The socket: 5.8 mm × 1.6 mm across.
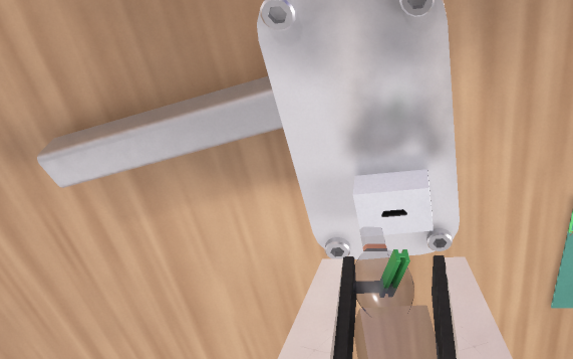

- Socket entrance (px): x=394, y=213
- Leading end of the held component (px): x=371, y=228
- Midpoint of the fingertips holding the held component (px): x=394, y=274
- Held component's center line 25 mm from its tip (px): x=393, y=334
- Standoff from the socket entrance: 7.1 mm
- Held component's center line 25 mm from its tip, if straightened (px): x=366, y=322
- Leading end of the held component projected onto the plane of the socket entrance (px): x=372, y=207
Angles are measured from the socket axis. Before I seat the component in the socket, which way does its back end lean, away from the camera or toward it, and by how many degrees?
Away from the camera, by 10 degrees.
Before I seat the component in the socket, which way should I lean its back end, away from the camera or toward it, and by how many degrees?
Toward the camera, by 10 degrees.
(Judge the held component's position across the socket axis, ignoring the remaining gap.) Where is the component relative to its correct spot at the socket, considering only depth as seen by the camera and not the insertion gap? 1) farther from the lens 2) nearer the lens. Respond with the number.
2
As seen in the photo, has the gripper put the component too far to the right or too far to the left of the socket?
It has put it too far to the left.
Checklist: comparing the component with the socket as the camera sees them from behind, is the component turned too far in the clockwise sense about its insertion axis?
Yes
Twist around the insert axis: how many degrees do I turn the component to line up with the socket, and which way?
21°, counterclockwise
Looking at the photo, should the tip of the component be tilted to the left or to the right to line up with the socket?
To the right.
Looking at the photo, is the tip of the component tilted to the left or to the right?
To the left.
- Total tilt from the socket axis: 16°
